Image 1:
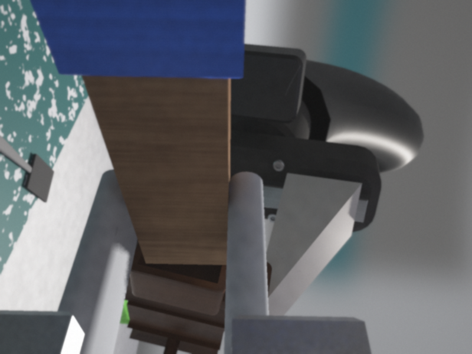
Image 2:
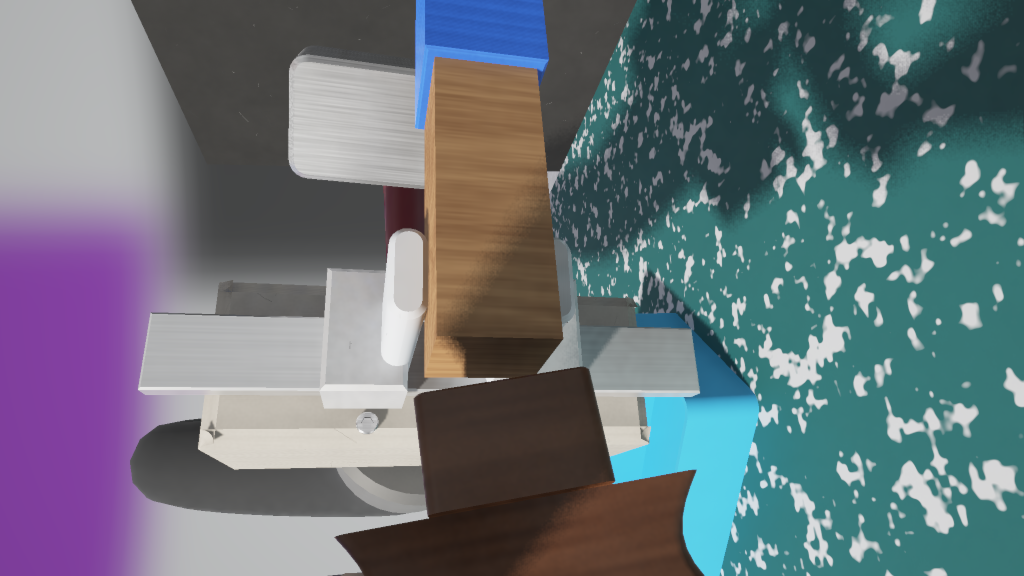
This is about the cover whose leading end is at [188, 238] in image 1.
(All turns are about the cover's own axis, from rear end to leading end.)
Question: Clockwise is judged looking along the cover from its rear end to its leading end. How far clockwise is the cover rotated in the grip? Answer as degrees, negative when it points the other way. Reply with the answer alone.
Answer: 2
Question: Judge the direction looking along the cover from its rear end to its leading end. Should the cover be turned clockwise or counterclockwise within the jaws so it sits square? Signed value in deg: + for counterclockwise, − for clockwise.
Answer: 2
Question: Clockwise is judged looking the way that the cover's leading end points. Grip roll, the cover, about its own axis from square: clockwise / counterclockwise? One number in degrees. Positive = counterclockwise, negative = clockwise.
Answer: -2
